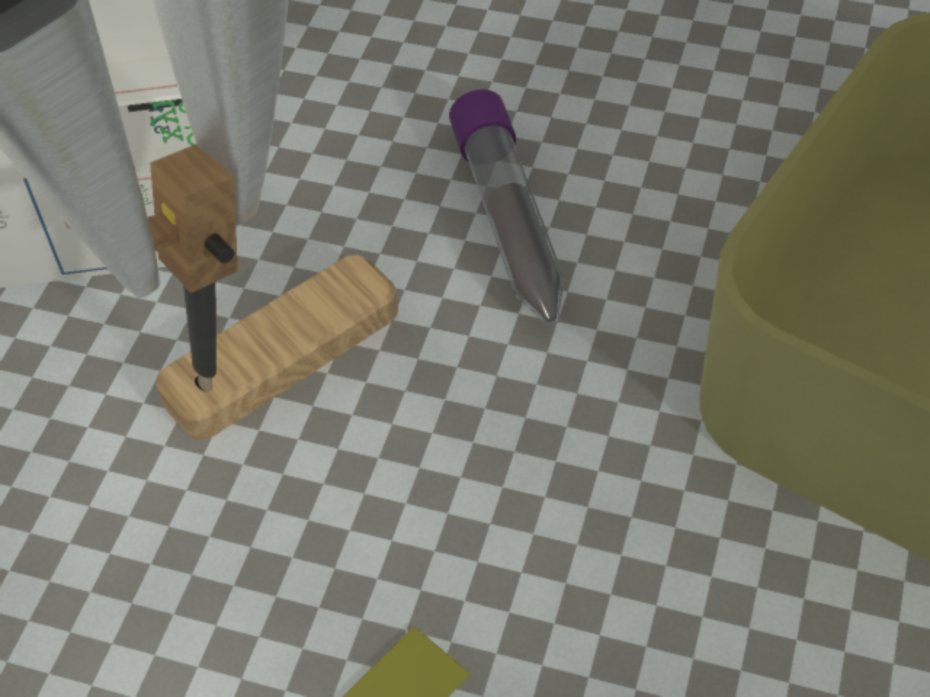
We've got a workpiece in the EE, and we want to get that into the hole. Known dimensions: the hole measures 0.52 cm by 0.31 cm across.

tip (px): [205, 385]
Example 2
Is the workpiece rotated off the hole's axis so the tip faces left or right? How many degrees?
9° left
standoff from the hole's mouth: 0.3 mm
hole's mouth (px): [202, 383]
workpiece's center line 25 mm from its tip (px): [200, 307]
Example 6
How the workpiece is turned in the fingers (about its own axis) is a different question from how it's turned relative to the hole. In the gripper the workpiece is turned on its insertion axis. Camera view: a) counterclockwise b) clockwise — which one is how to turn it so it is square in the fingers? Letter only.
a
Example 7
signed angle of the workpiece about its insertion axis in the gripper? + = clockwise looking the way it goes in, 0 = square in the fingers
+8°
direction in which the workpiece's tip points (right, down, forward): [-0.09, 0.69, 0.72]
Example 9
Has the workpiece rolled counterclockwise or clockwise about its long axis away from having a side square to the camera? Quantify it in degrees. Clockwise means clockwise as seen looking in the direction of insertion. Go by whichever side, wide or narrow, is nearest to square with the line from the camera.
30° counterclockwise
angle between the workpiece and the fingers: 10°
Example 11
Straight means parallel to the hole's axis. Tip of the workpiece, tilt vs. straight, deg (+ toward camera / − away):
3°
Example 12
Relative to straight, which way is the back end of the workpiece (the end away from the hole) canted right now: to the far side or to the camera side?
Far side
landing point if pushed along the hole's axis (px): [205, 386]
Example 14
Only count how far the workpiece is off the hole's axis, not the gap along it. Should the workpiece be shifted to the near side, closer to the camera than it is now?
No
